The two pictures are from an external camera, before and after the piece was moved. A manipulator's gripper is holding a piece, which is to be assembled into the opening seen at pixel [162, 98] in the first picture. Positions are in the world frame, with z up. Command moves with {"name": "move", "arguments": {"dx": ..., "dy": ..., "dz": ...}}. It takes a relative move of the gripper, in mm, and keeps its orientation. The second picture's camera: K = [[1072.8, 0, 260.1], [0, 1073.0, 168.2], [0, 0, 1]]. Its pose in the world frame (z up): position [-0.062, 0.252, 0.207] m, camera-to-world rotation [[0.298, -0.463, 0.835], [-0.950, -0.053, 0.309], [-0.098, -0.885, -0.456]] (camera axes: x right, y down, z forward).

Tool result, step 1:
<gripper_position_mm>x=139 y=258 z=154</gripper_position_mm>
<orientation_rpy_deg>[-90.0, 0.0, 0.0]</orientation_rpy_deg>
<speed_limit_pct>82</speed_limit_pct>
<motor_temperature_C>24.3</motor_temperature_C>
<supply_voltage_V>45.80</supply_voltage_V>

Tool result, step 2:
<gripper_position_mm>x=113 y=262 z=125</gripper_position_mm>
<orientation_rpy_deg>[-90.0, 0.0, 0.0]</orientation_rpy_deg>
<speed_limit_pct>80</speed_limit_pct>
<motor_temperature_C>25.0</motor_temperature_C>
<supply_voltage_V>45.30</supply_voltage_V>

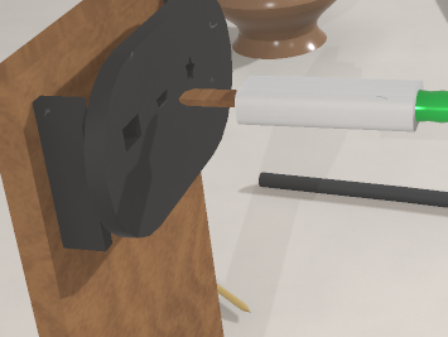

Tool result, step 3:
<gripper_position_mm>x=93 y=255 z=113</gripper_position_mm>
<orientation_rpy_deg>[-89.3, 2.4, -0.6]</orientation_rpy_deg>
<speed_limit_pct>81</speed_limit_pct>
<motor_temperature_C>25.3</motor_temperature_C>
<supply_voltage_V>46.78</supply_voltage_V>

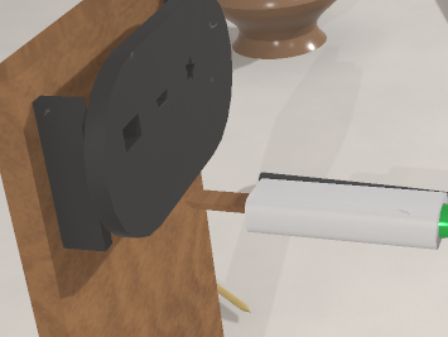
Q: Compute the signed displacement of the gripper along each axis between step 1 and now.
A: x=-46 y=-3 z=-41

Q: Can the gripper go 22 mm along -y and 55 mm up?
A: {"name": "move", "arguments": {"dx": 0, "dy": -22, "dz": 55}}
